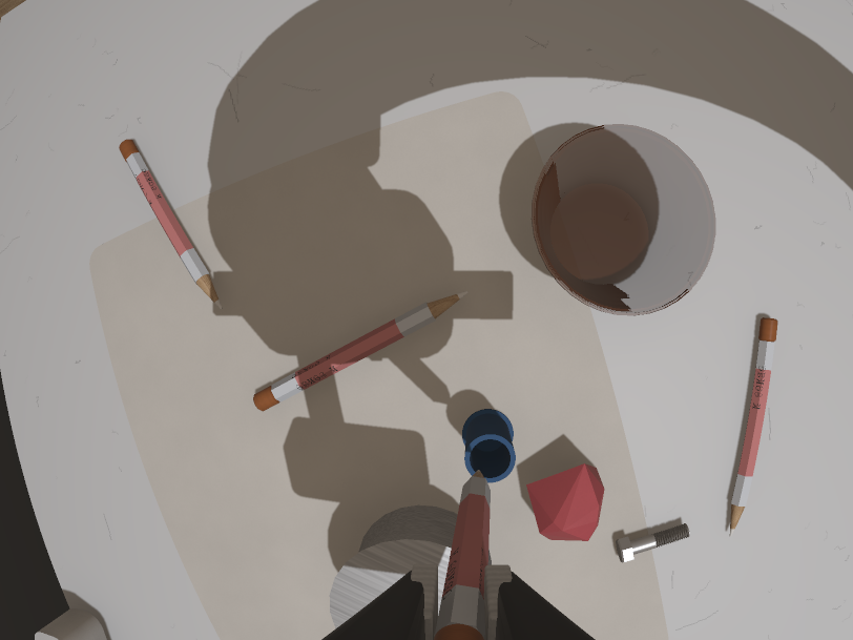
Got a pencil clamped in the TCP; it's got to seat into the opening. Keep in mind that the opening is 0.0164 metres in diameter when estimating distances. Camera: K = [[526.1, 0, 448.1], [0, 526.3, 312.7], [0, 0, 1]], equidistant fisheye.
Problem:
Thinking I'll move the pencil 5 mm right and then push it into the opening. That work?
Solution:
Not yet. Tilt the pencil's tail end 2° right, pivoting on its leading end. Then make that move, and slide it straight in.
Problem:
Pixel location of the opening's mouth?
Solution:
[490, 458]
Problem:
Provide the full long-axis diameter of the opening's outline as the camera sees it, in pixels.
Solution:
41
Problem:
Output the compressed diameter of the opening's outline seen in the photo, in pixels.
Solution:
38
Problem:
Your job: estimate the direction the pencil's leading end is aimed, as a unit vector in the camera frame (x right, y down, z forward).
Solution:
[0.09, -0.02, 1.00]
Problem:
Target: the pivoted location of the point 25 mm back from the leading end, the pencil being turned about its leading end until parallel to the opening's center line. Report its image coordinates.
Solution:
[478, 494]
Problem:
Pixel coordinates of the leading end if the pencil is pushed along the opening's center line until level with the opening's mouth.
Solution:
[478, 460]
